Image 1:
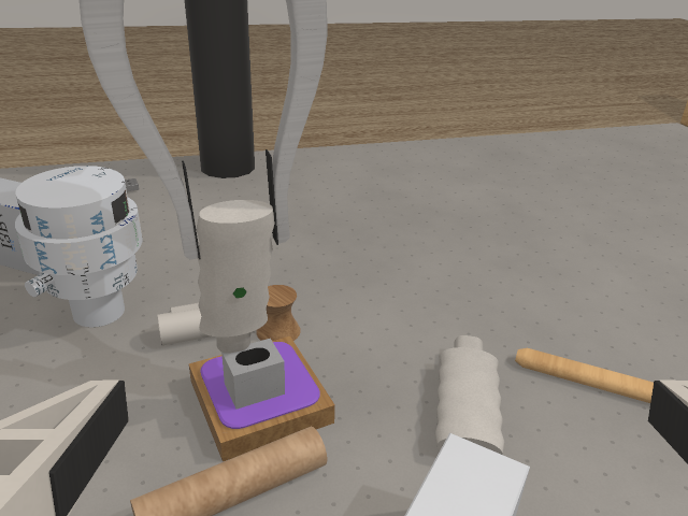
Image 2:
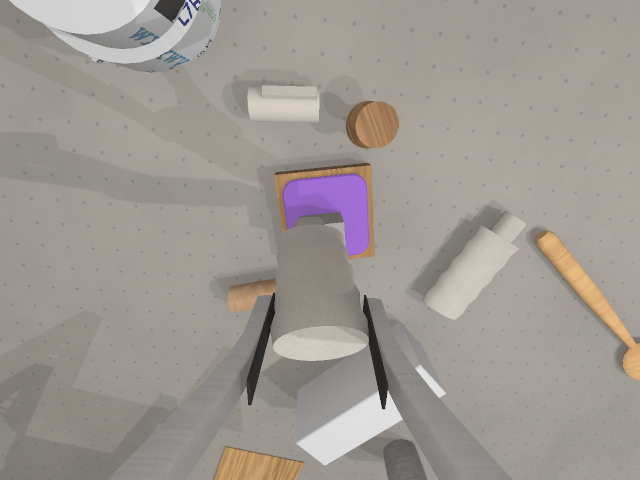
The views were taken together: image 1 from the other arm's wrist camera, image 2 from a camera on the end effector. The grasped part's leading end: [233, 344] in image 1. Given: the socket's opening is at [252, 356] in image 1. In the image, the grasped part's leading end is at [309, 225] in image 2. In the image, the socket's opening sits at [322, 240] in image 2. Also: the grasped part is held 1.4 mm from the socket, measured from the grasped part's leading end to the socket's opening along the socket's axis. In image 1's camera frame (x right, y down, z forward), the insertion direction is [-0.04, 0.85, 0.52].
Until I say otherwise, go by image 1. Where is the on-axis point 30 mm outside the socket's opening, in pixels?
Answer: [249, 294]
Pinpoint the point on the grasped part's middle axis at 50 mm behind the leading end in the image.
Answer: [235, 249]
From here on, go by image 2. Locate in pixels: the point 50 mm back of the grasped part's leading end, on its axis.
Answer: [317, 300]
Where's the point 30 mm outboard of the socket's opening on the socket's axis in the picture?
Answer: [326, 269]
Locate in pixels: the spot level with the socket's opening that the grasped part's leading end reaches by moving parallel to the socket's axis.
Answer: [309, 224]
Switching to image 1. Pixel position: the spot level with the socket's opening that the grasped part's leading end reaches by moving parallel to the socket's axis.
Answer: [233, 347]
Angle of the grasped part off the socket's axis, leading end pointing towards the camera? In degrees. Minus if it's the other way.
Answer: -9
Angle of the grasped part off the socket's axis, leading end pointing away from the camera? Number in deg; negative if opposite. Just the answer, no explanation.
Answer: 9
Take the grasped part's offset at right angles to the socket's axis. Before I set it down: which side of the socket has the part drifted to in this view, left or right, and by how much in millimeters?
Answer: Left, 7 millimeters
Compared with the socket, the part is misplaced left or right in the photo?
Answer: Left
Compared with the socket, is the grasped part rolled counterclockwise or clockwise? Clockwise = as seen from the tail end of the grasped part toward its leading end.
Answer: Clockwise
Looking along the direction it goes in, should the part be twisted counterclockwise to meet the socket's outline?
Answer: Yes.
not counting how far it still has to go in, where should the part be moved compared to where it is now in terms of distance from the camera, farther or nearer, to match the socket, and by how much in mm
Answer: nearer, 7 mm
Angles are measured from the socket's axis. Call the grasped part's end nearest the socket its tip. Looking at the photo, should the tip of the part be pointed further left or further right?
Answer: It should be pointed further right.
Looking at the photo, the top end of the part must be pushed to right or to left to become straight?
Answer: left
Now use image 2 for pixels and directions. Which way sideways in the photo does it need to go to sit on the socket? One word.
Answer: right
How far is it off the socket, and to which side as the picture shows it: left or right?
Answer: 5 mm to the left
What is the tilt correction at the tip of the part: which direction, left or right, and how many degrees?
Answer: Right, 2°
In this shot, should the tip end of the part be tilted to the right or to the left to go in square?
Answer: It should be tilted to the right.
